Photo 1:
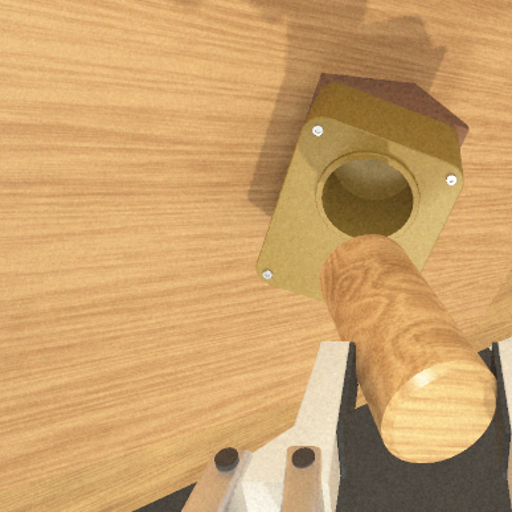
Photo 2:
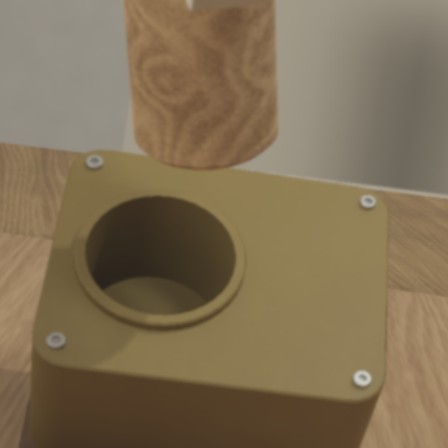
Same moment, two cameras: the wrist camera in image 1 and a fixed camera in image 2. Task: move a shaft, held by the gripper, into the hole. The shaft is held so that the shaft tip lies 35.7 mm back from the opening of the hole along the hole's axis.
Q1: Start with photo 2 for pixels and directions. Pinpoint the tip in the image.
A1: (207, 139)
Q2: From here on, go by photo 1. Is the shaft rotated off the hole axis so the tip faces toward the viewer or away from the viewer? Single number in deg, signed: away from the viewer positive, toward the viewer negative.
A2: 7
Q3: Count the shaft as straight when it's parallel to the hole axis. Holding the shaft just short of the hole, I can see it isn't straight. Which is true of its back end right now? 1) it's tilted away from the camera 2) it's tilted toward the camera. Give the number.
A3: 2
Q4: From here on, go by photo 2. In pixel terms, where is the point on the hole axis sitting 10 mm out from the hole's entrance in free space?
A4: (165, 225)
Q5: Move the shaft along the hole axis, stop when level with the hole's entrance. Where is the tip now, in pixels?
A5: (189, 244)
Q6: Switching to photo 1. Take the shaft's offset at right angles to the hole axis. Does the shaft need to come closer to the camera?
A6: Yes.
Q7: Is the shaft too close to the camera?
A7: No.
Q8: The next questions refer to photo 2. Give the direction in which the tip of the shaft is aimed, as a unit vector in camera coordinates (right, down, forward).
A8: [-0.02, 0.87, 0.49]
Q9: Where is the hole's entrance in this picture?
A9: (161, 253)
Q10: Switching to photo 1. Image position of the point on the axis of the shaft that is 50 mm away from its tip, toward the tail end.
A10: (418, 371)
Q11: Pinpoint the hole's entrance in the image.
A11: (367, 200)
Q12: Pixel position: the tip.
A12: (363, 273)
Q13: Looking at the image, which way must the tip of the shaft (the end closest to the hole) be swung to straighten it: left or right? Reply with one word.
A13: right
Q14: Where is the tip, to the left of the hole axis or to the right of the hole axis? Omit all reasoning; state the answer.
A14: right
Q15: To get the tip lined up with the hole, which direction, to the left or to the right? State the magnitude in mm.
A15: left, 2.4 mm
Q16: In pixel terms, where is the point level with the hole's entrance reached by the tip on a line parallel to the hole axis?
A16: (371, 217)
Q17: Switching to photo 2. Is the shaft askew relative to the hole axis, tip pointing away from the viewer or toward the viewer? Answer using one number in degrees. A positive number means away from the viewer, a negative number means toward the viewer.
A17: -19
